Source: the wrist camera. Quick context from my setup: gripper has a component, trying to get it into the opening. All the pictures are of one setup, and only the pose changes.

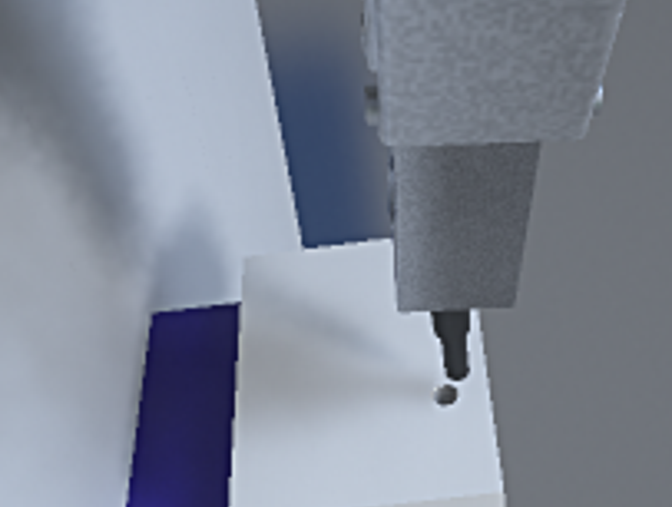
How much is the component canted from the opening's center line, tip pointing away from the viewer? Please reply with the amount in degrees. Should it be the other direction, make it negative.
-3

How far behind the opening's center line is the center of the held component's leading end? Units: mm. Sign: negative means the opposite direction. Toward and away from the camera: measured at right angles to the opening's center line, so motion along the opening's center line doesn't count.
0.0

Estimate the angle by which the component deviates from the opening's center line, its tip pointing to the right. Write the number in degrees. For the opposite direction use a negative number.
0

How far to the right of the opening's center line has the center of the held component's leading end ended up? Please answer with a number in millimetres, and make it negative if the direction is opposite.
3.3

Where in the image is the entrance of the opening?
[445, 394]

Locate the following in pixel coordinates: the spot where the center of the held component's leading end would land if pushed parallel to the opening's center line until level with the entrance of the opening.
[459, 392]

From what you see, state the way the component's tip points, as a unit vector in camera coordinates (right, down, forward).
[0.09, 0.58, 0.81]

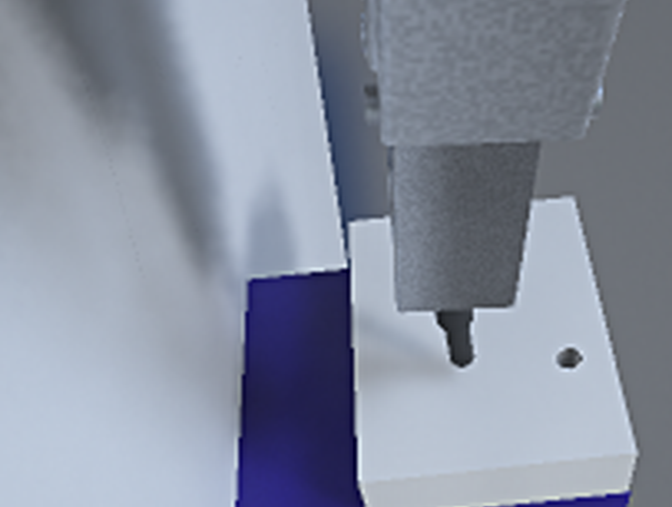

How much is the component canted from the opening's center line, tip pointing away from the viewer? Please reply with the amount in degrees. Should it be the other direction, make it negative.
2

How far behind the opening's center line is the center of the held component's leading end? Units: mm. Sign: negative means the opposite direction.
-3.4

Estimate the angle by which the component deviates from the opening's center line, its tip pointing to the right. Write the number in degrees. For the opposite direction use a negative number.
3

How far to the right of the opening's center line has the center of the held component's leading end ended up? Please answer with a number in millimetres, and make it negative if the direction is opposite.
-23.6

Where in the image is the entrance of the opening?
[568, 357]

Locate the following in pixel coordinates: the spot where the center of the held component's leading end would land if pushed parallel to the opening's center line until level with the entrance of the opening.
[463, 369]

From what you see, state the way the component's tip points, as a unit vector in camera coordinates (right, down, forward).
[0.13, 0.50, 0.86]
